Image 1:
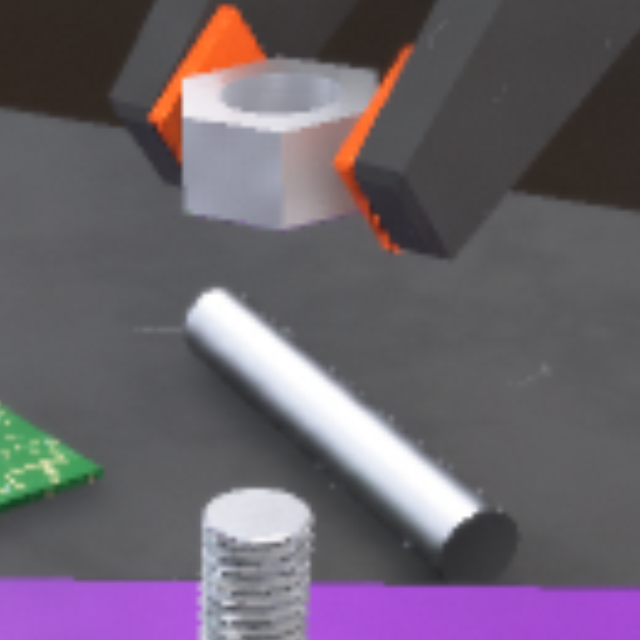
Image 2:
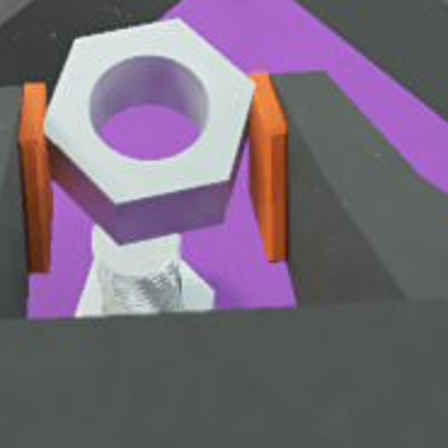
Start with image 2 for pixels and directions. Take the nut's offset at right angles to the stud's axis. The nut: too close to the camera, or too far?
Too close
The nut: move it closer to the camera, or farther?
Farther
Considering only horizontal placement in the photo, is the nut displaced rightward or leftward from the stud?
It's displaced rightward.
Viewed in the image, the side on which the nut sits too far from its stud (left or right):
Right
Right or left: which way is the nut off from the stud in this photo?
It's off to the right.
